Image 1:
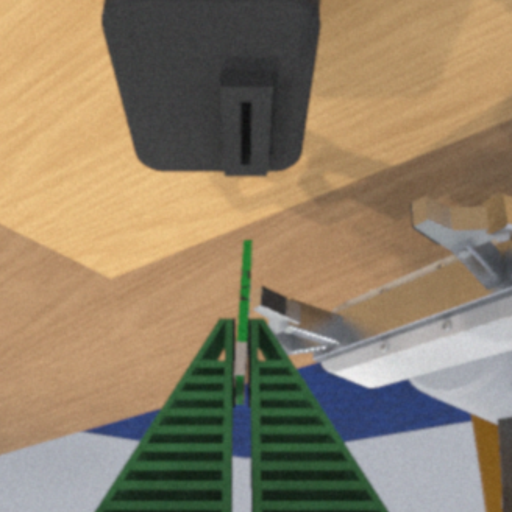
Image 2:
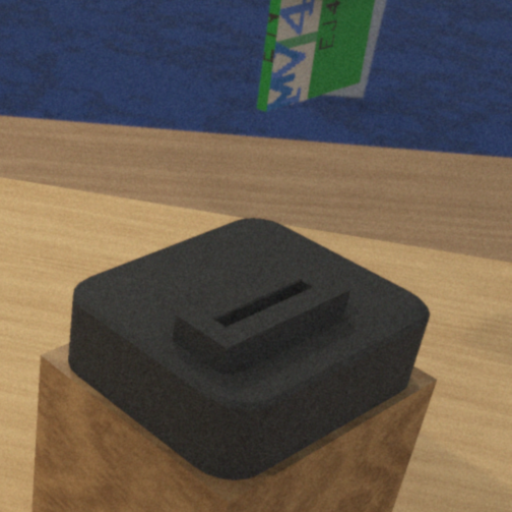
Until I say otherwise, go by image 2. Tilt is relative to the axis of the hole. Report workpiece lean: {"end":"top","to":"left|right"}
{"end":"top","to":"left"}
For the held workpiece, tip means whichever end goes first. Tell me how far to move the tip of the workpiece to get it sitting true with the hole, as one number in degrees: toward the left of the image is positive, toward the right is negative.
2.7°
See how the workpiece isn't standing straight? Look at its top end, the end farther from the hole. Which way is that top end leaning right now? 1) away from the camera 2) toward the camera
1
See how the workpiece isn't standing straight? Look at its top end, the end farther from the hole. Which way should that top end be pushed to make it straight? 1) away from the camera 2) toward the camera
2
